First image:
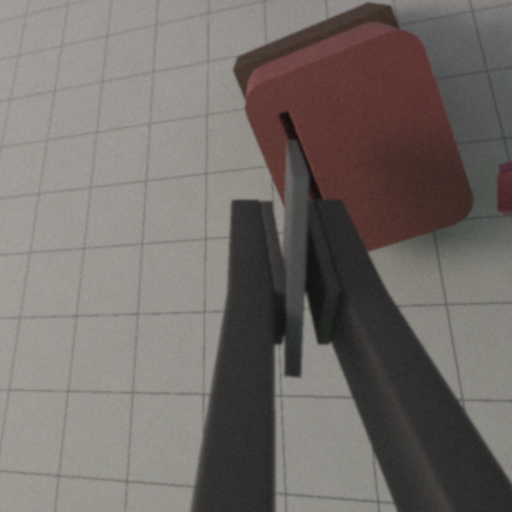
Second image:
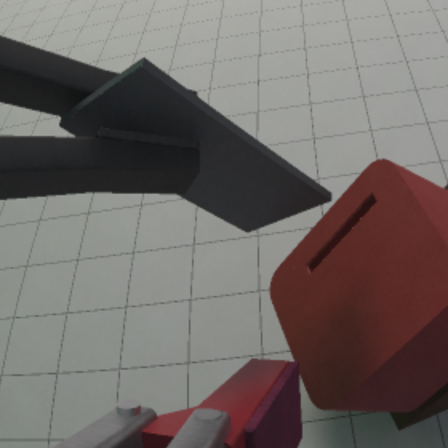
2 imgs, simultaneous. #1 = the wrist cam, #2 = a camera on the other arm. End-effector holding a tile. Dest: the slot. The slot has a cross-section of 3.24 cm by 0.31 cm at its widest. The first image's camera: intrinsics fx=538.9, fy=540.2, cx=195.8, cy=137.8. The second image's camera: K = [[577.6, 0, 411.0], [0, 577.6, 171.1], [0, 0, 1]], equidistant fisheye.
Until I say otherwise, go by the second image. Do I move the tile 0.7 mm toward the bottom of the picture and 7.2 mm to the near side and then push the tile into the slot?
No. Tilt the tile's rear end 8 degrees toward the bottom of the picture and 8 degrees to the far side, pivoting on its leading end. Turn it 23 degrees counterclockwise, as seen from its rear end. Then make that move, and guide it straight in.
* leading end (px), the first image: (289, 196)
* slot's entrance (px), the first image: (302, 161)
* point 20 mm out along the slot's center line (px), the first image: (308, 183)
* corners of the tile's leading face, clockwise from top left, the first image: (286, 139), (296, 140), (292, 252), (282, 251)
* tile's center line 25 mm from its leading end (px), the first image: (291, 215)
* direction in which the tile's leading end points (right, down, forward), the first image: [0.15, -0.08, 0.99]
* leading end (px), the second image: (288, 214)
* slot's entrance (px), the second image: (339, 234)
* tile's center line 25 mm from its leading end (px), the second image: (230, 178)
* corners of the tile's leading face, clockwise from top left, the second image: (248, 225), (332, 192), (332, 201), (247, 233)
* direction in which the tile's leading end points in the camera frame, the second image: [0.46, 0.42, 0.78]
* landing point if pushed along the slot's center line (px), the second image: (325, 227)
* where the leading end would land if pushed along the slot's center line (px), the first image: (287, 177)

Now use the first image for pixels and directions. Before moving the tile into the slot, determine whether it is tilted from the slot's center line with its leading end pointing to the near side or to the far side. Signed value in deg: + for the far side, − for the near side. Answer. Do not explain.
11

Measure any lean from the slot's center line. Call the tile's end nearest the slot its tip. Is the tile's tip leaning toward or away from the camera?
It's leaning away from the camera.
